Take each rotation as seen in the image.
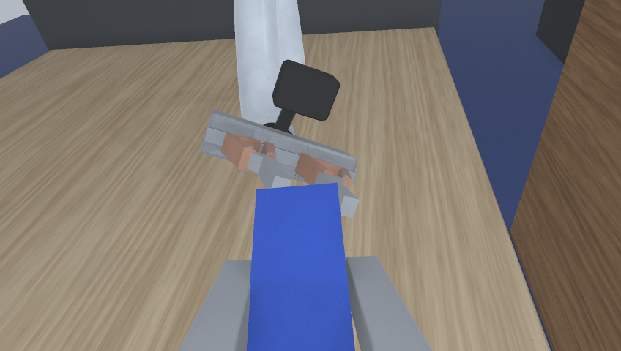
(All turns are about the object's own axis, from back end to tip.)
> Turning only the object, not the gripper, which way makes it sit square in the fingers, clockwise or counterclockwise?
Clockwise
